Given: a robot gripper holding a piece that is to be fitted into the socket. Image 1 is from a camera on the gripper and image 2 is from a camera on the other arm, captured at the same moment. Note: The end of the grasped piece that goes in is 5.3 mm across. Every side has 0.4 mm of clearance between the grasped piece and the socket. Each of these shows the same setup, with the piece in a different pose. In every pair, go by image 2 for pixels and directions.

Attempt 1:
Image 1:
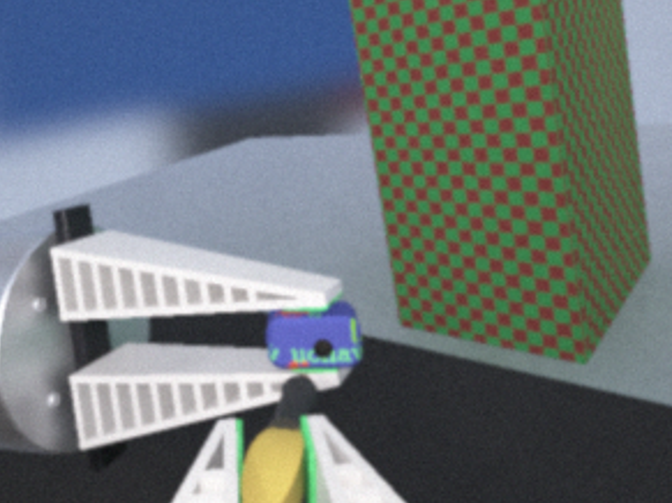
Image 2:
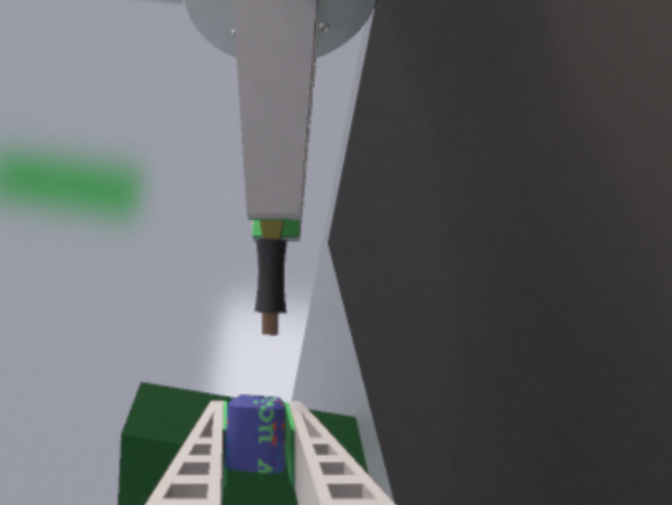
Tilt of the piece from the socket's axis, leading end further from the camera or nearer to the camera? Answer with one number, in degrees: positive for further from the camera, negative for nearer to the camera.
+9.4
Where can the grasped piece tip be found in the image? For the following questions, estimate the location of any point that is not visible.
[270, 334]
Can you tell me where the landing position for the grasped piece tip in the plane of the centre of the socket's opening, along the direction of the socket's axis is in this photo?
[269, 399]

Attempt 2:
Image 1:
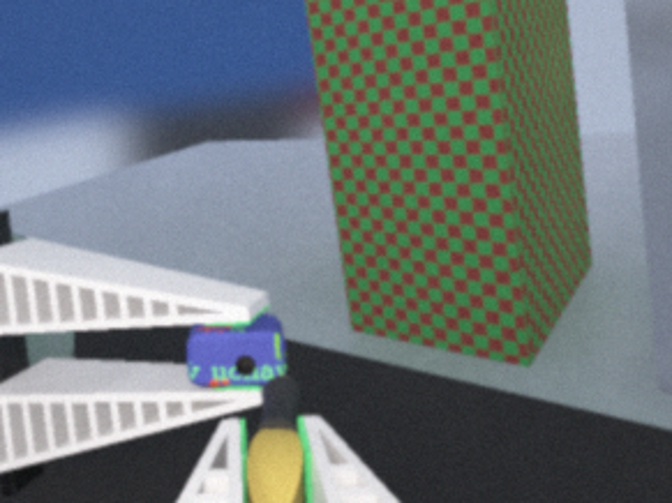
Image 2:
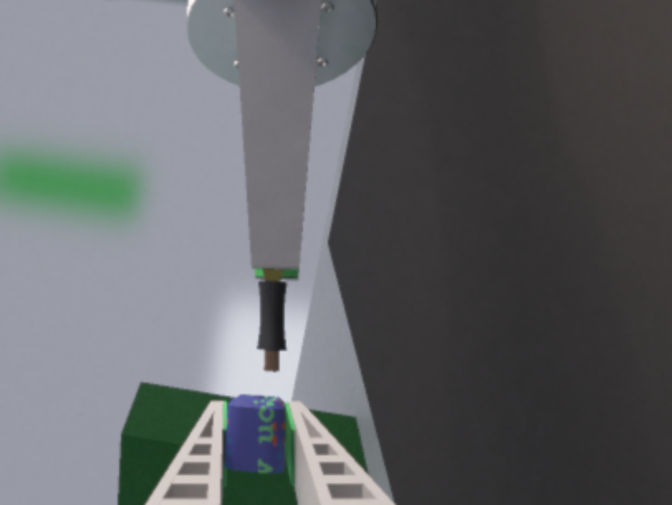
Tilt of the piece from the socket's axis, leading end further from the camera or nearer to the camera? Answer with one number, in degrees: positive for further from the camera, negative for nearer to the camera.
+5.0
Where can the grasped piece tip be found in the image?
[271, 371]
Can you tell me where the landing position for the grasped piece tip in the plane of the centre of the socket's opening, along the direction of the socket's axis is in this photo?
[271, 395]

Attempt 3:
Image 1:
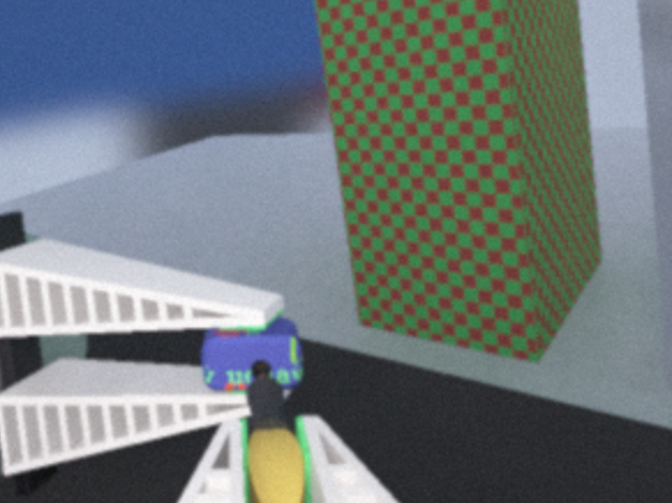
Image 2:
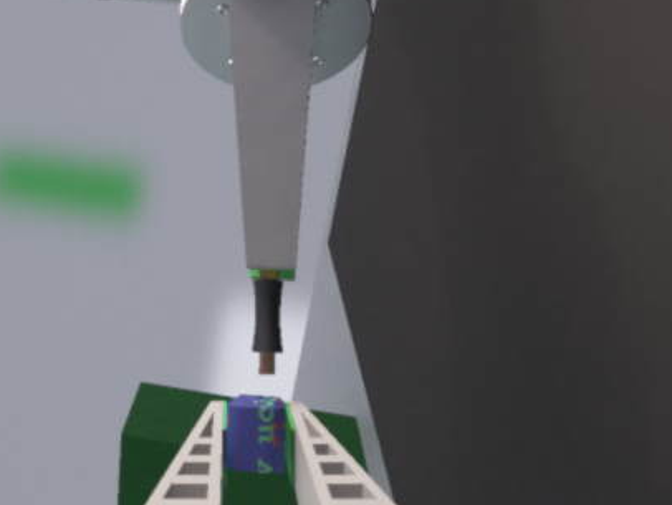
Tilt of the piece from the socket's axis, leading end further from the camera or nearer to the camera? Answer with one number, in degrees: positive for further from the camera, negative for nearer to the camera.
-2.8
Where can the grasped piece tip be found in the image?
[267, 374]
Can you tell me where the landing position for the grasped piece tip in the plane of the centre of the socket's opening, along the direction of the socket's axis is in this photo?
[266, 397]

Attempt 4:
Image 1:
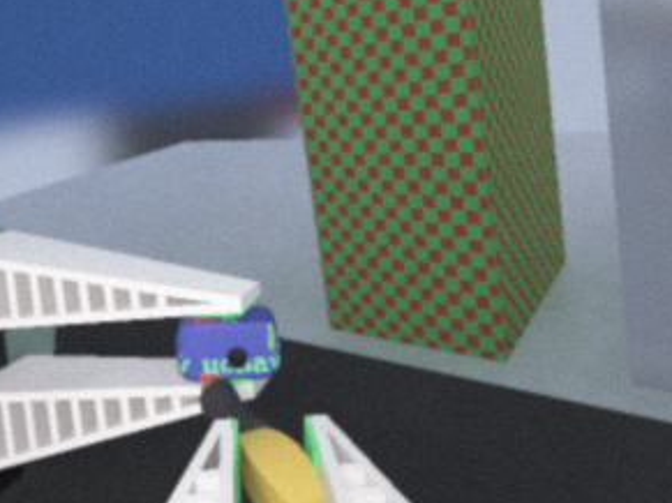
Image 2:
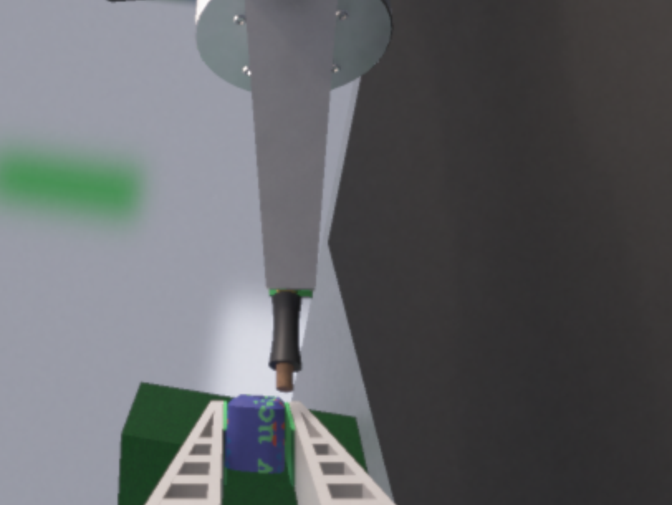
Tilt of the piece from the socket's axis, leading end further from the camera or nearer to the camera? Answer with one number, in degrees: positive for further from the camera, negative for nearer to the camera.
-20.8
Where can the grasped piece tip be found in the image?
[284, 389]
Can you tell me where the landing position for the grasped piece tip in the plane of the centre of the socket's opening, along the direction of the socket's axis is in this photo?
[284, 400]

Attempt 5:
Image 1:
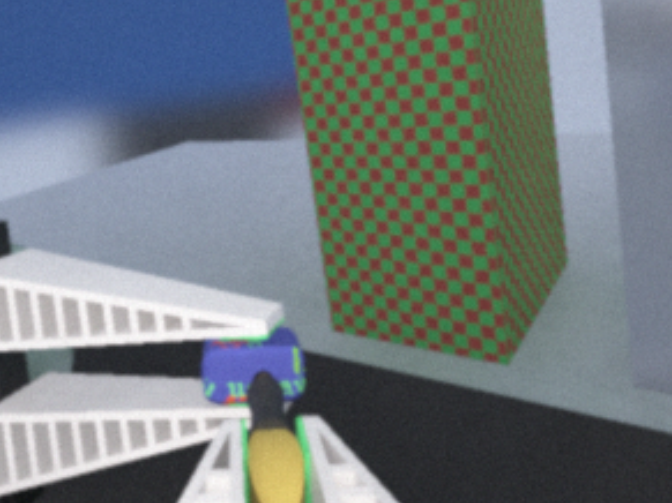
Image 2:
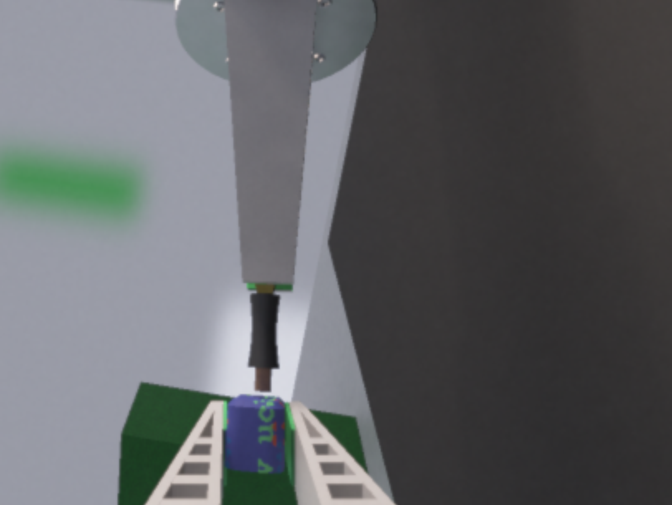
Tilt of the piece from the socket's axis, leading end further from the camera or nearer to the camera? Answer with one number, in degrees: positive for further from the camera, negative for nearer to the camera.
0.0
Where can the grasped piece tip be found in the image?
[262, 391]
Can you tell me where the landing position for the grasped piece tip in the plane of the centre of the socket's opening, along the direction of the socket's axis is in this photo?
[262, 397]

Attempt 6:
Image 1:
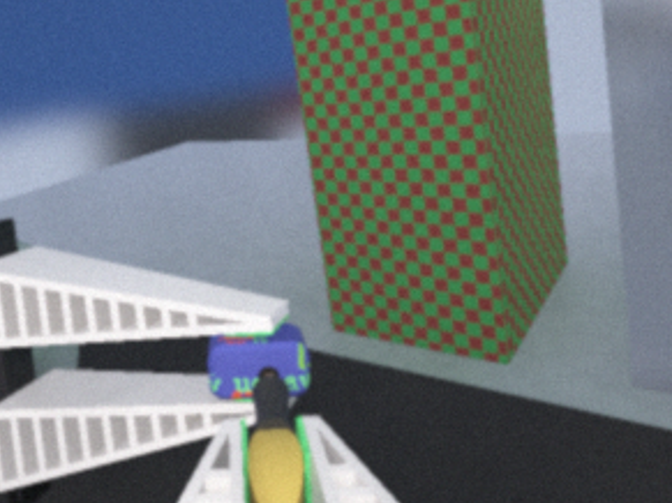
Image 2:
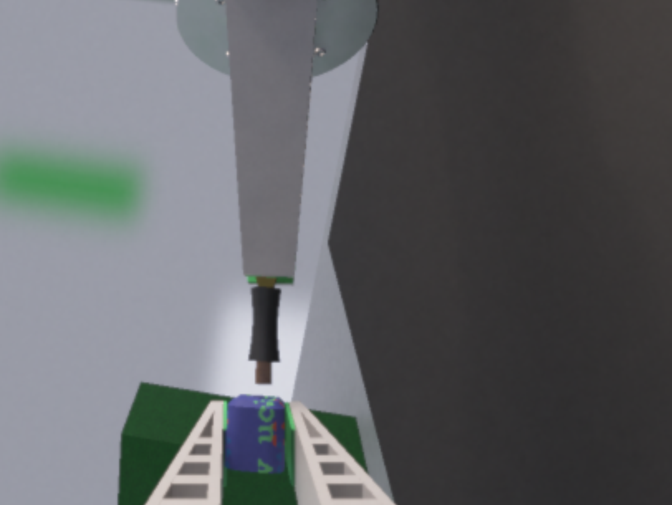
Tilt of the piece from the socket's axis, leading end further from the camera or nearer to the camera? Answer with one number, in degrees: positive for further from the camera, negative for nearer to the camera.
+2.4
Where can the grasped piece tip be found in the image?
[263, 384]
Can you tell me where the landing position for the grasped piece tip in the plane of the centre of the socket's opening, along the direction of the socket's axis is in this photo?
[263, 397]
